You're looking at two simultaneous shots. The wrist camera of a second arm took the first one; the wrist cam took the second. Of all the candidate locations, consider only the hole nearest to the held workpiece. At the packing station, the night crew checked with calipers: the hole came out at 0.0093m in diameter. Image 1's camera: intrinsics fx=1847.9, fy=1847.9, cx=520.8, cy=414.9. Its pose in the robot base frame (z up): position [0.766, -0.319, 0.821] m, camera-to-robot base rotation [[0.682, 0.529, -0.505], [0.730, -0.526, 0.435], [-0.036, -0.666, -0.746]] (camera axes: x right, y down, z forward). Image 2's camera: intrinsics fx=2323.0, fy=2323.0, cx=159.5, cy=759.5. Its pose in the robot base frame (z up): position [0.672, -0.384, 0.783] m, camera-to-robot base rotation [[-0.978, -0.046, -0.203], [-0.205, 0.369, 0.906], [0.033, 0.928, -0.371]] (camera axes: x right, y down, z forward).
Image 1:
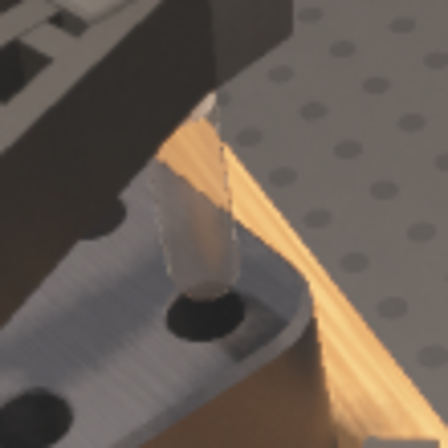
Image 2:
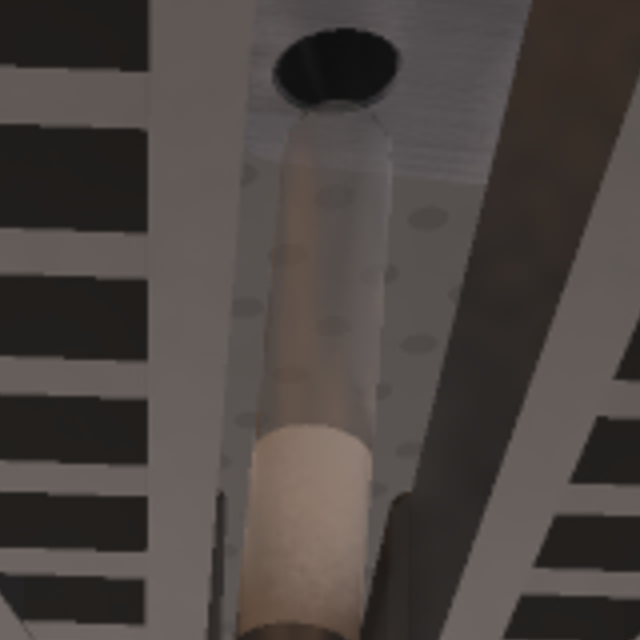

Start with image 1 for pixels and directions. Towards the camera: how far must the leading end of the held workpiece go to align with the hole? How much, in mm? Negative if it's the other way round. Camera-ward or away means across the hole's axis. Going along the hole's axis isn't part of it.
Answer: +1.0

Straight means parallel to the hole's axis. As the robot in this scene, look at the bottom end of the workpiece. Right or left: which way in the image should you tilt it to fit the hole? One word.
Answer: right

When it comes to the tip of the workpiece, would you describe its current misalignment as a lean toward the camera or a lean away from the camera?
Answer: Away

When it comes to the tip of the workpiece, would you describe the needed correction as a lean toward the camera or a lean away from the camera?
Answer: Toward

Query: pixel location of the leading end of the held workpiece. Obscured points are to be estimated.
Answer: (207, 285)

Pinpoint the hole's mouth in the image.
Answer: (204, 311)

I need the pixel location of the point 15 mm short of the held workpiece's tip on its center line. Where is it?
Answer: (192, 201)

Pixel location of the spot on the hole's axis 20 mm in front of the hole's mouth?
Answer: (174, 181)

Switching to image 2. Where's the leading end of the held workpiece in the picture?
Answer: (340, 115)

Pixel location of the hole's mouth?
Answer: (337, 72)

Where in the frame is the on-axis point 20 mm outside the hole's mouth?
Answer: (354, 297)

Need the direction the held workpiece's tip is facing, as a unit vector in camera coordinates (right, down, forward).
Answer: [0.10, -0.89, 0.44]

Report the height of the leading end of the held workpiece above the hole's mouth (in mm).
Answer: 3.0

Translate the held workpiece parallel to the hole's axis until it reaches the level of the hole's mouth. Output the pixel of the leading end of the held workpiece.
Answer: (338, 83)

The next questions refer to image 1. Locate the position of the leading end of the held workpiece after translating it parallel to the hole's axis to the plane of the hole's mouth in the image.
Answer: (211, 303)

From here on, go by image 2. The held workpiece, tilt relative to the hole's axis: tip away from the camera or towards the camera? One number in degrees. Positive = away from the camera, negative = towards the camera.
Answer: +5
